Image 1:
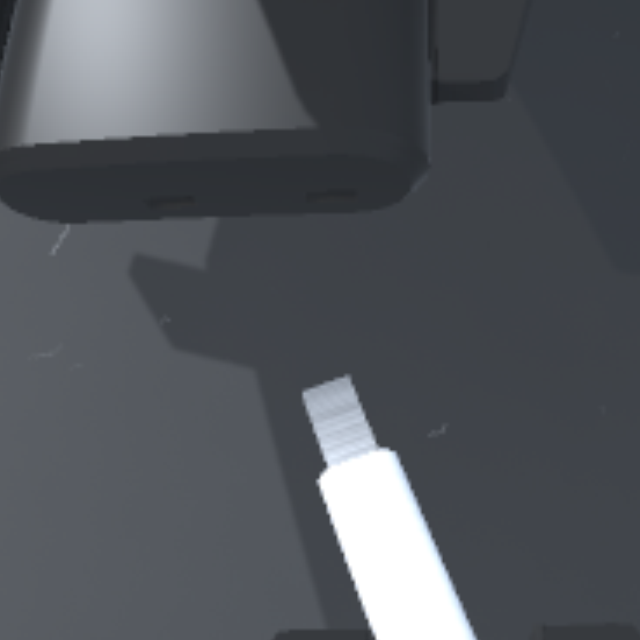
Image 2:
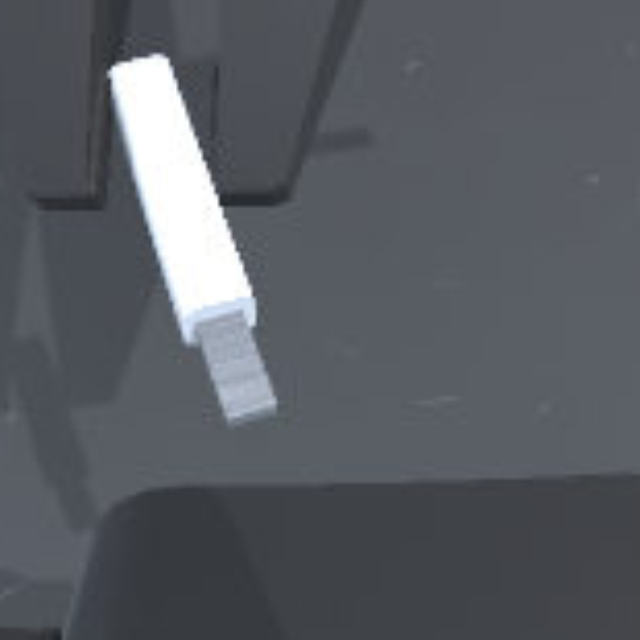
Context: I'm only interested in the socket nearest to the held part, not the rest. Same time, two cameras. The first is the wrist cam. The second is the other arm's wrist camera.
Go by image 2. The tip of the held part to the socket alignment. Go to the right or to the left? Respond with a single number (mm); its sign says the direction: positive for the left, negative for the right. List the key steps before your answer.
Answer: Leading end at (252, 415), socket at (230, 576)
Gap along the axis ≈ 19.5 mm
Pushed straight in, it lands at (230, 576)
Its miss has a component of 0.2 px to the right
Scale that way ≈ 13.36 px/mm
Offset = 0.2 / 13.36 = 0.0 mm
Answer: 0.0
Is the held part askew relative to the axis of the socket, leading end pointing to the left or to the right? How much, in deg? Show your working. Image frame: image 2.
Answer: Leading end at (252, 415)
30 mm back along its center line: (168, 169)
If it were straight, that would be at (278, 246)
The difference has a component of 116.7 px to the left
At about 9.33 px/mm, that's 116.7 / 9.33 = 12.5 mm
Its rear end leans asin(12.5 / 30) = 25° that way, so its leading end points to the right
Answer: 25 degrees right
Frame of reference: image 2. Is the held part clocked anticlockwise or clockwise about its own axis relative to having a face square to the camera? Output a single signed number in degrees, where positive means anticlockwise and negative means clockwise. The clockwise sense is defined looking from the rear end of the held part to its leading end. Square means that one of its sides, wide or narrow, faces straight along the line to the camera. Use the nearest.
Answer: 7
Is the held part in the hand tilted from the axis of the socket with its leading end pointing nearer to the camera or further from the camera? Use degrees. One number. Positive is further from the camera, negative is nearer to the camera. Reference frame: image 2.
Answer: 21
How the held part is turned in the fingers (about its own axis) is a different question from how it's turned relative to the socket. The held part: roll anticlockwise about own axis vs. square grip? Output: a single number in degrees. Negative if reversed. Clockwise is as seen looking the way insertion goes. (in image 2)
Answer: 5
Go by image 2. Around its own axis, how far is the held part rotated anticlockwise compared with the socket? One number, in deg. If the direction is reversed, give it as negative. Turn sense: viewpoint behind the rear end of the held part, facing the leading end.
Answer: 1
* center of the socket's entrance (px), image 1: (330, 196)
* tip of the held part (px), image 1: (326, 389)
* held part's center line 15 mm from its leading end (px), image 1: (377, 520)
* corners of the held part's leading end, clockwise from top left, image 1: (300, 391), (348, 374), (351, 386), (304, 403)
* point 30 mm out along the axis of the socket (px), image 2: (262, 347)
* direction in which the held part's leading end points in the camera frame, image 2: [0.36, 0.77, -0.52]
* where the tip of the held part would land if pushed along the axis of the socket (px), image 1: (330, 196)
